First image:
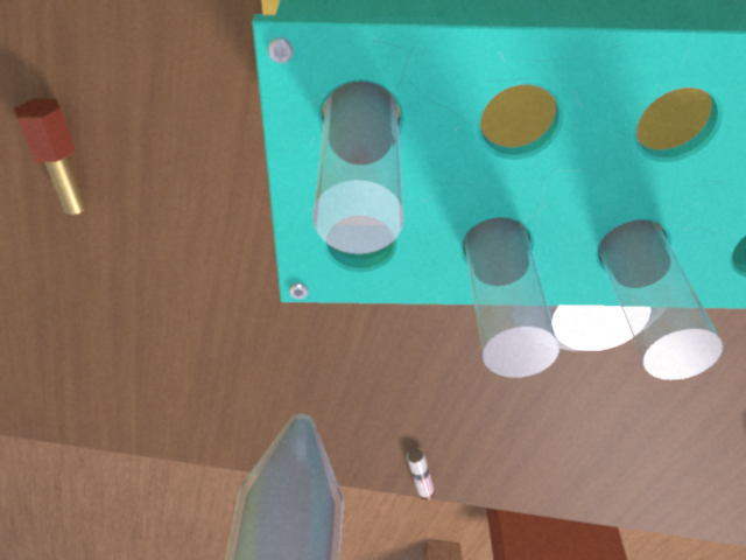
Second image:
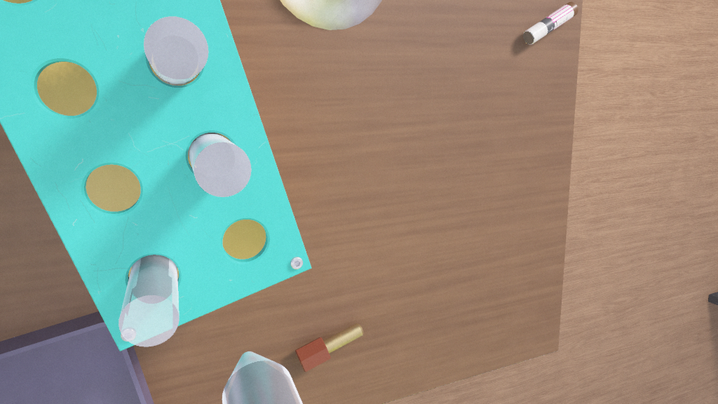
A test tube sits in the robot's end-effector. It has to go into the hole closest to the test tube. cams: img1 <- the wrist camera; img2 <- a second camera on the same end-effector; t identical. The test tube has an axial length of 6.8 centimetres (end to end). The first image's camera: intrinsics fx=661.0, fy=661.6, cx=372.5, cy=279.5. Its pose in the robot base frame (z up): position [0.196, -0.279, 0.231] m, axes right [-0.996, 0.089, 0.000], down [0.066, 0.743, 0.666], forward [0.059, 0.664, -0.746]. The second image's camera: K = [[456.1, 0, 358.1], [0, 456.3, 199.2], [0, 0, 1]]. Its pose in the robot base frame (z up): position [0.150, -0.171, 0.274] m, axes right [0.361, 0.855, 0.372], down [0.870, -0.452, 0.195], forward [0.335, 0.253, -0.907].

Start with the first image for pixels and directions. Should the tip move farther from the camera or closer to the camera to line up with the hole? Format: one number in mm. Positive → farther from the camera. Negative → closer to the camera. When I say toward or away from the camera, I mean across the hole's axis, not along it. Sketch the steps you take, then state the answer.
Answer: The first image: tip at (301, 421), hole at (360, 244)
The second image: tip at (248, 358), hole at (245, 241)
Let g be the gap along the axis, d the offset away from the first image's camera, and s the offset to the right in the first image
s ≈ -10.1 mm
In the first image it looks 31.2 mm out along the axis: 0.63 g + 0.78 d + 0.04 s = 31.2
In the second image it looks -13.7 mm across the axis (right is positive): 0.99 d + 0.17 s = -13.7
Solving: g = 65.2 mm, d = -12.1 mm
Final answer: +12.1
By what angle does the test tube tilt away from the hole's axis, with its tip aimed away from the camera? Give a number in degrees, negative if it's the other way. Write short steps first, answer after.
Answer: If it were straight, the test tube would be seen about 54° from end-on
It's seen about 54° from end-on
Its tail end leans 54 - 54 = 0°
Final answer: 0
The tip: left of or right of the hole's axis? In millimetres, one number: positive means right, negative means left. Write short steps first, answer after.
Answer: Tip at (301, 421), hole at (360, 244)
Gap along the axis ≈ 65.6 mm
Pushed straight in, it lands at (322, 204)
Its miss has a component of 39.3 px left
Scale that way ≈ 3.9 px/mm
Offset = 39.3 / 3.9 = 10.1 mm
Final answer: -10.1
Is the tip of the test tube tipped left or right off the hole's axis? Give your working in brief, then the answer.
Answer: Tip at (301, 421)
20 mm back along its center line: (287, 528)
If it were straight, that would be at (291, 528)
The difference has a component of 4.3 px left
At about 6.55 px/mm, that's 4.3 / 6.55 = 0.7 mm
Its tail end leans asin(0.7 / 20) = 2° that way, so its tip points right
Final answer: Right
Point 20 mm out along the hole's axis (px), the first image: (358, 296)
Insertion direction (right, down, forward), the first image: [0.00, -0.67, 0.75]
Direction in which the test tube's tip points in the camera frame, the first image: [0.03, -0.66, 0.75]
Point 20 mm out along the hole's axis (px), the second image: (253, 256)
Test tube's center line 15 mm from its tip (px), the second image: (258, 392)
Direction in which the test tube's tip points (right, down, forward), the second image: [-0.38, -0.23, 0.90]
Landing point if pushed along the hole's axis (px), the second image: (223, 274)
